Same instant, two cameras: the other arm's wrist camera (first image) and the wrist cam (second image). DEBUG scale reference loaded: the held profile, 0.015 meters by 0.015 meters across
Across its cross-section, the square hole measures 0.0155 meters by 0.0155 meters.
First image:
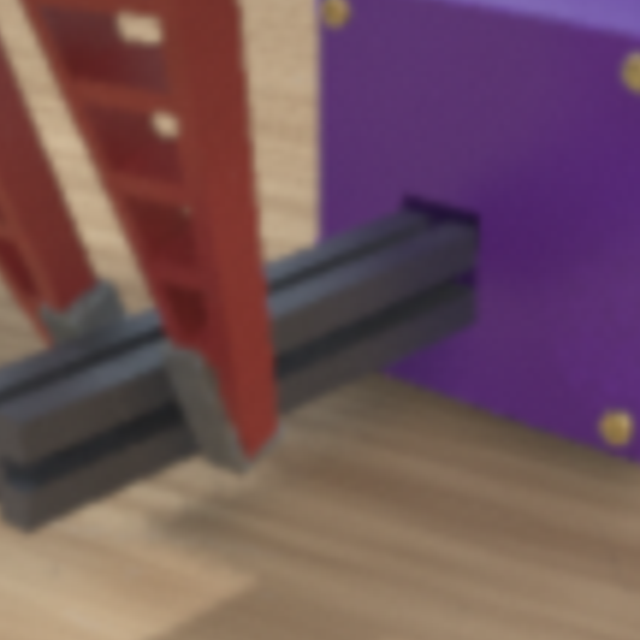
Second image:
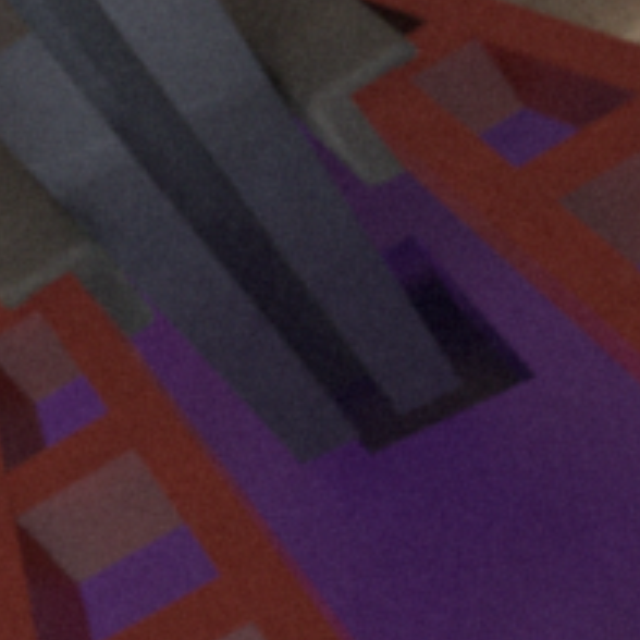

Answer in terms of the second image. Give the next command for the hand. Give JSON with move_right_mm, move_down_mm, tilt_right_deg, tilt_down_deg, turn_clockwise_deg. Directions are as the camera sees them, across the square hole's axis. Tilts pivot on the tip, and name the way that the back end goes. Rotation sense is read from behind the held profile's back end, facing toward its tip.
{"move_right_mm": 5.1, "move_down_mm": -1.9, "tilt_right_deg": 0, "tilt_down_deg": 0, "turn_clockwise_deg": 1}
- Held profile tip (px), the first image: (438, 266)
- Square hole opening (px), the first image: (438, 249)
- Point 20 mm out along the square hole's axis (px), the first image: (357, 283)
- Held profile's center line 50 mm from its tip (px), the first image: (211, 364)
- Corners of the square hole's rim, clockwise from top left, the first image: (401, 192), (479, 213), (476, 307), (399, 282)
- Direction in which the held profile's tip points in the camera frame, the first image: [0.73, -0.26, 0.63]
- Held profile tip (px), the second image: (323, 353)
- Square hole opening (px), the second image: (392, 343)
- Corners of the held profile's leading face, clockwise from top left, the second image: (197, 324), (344, 245), (462, 384), (302, 464)
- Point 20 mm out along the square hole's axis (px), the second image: (345, 275)
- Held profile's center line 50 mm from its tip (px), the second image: (172, 158)
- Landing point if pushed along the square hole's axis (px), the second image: (341, 375)
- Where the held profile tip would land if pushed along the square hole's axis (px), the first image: (466, 253)
